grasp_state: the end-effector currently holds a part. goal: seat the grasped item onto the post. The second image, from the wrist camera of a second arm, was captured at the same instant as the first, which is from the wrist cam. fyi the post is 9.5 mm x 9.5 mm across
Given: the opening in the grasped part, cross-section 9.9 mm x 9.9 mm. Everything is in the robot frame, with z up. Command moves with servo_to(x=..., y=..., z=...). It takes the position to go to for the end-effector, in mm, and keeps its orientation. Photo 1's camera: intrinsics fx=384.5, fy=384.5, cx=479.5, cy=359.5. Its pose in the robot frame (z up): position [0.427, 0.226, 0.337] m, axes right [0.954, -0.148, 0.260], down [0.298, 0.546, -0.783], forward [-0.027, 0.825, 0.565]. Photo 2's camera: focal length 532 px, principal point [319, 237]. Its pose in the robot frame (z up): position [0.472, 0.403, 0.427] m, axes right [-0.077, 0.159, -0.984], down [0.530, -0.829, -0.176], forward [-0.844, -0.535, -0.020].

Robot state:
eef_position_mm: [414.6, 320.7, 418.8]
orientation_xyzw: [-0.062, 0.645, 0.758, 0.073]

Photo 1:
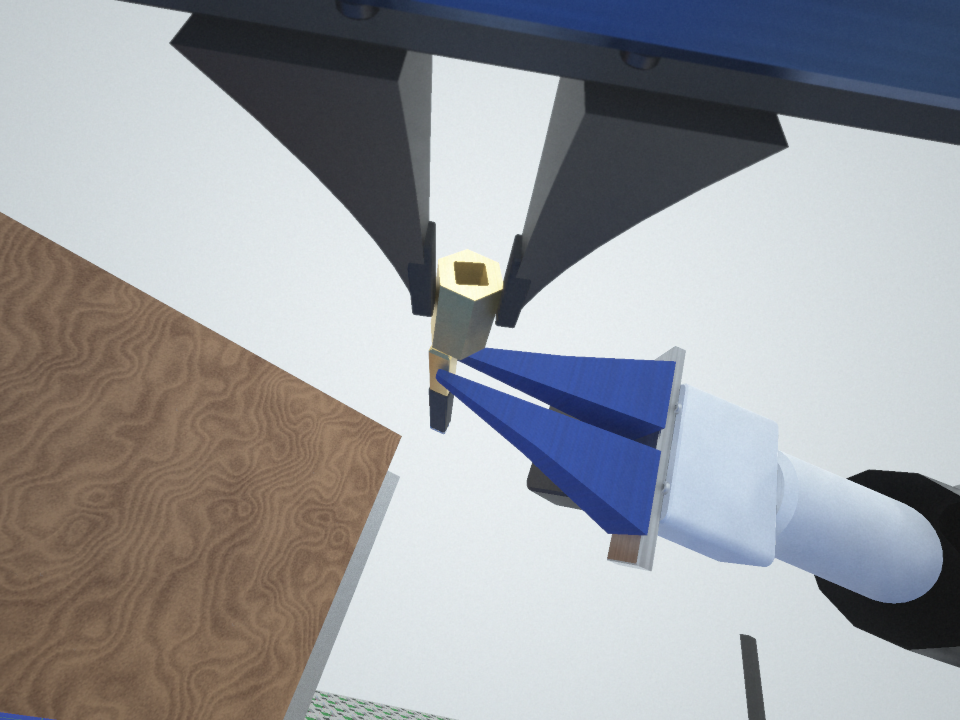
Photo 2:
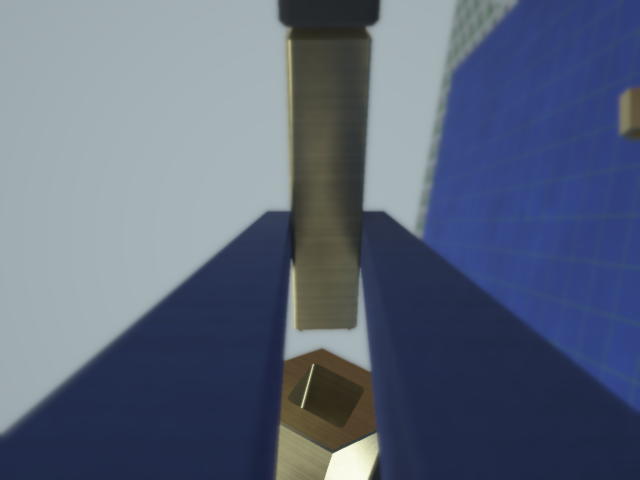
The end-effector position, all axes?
[414.6, 320.7, 418.8]
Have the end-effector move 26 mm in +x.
servo_to(x=440.6, y=320.7, z=418.8)
